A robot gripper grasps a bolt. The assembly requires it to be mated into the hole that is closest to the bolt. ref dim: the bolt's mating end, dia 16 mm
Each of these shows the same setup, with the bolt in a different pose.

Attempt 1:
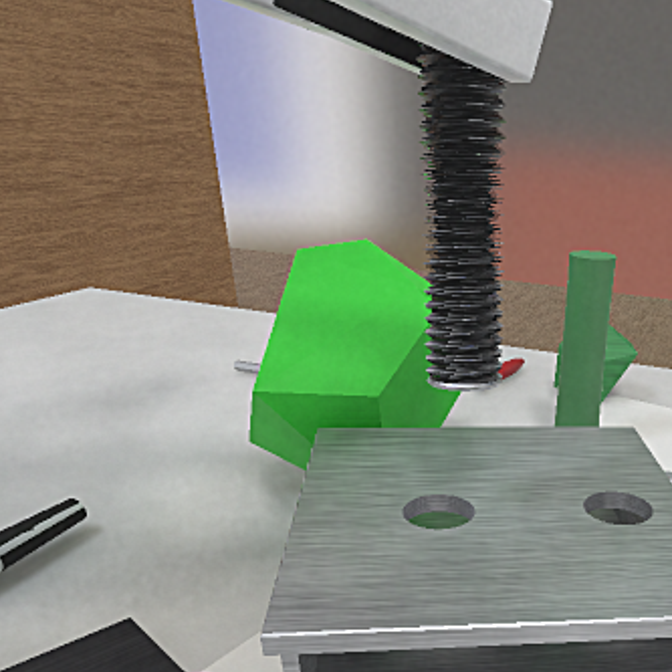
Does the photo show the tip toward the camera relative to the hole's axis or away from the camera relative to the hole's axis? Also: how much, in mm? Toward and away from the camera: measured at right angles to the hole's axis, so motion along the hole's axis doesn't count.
Away, 2.3 mm

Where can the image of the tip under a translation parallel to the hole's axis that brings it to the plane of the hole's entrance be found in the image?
(463, 506)

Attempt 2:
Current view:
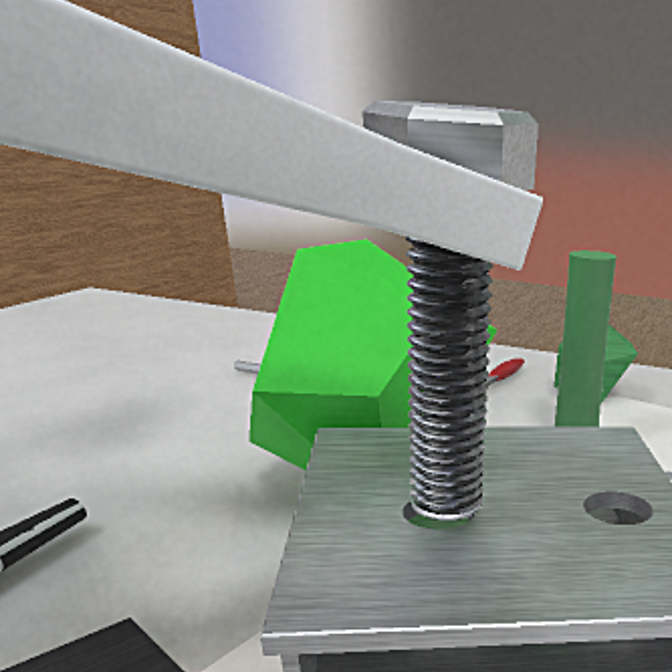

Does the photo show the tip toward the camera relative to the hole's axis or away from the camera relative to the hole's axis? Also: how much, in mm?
Toward, 3.6 mm

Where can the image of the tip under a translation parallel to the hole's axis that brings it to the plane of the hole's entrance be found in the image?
(446, 518)
